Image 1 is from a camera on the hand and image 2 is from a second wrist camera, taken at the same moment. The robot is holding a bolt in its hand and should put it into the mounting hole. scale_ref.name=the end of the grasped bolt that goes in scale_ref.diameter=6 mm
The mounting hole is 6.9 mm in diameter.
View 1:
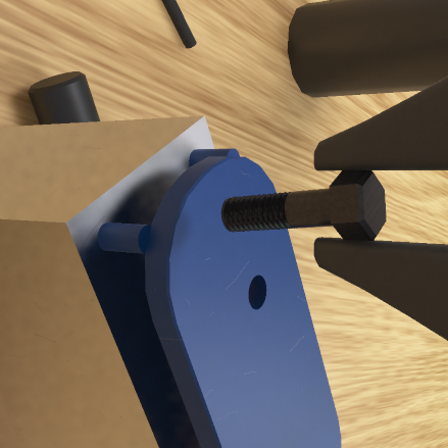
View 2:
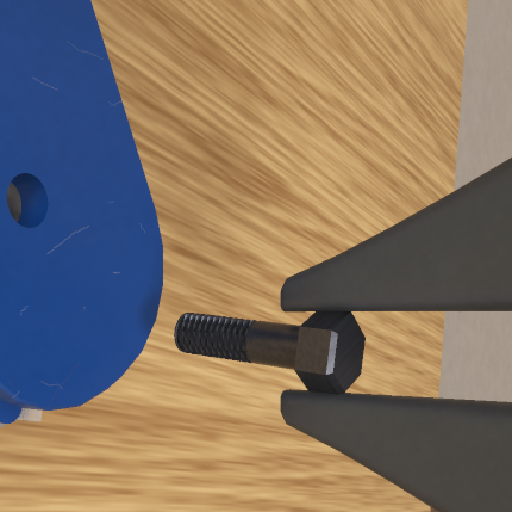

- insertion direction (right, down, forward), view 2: [-0.81, -0.01, 0.59]
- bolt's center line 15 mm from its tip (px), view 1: (310, 208)
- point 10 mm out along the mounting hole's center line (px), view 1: (302, 297)
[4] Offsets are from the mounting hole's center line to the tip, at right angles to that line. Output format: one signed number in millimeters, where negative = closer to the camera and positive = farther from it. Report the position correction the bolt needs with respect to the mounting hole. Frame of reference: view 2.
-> -20.9
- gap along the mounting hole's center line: 8.5 mm
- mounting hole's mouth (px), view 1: (257, 292)
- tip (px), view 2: (185, 332)
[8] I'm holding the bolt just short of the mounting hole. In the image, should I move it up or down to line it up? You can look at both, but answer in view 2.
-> up
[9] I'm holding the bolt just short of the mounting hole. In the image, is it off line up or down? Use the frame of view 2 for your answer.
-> down
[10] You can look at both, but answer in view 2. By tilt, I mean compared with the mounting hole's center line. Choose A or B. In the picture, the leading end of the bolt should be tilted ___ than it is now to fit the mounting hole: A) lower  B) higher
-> A
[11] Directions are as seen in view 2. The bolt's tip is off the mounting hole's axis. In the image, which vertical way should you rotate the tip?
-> Down
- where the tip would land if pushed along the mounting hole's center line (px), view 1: (190, 212)
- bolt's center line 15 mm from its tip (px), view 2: (276, 344)
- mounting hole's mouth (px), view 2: (28, 200)
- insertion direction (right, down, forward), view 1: [-0.84, -0.01, 0.55]
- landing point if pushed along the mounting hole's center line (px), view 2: (140, 331)
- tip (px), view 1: (230, 214)
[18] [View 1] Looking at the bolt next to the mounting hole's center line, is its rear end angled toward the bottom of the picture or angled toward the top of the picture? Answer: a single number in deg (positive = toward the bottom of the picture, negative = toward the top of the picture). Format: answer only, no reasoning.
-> -5
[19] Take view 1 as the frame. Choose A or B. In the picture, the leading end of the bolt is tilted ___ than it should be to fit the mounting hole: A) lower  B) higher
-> A
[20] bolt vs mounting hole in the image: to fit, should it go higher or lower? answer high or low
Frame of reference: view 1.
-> low
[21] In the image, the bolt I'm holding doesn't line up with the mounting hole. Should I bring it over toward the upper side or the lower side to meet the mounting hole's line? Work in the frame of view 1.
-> lower
